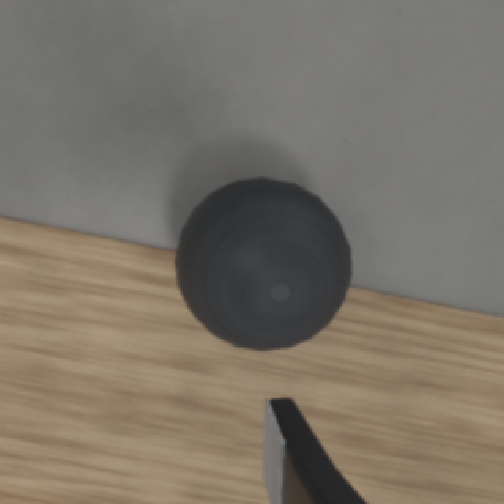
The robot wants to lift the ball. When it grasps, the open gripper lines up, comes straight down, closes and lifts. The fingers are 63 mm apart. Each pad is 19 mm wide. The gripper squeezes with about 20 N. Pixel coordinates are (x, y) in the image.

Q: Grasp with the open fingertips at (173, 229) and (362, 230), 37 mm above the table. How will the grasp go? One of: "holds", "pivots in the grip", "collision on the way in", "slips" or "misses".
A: holds
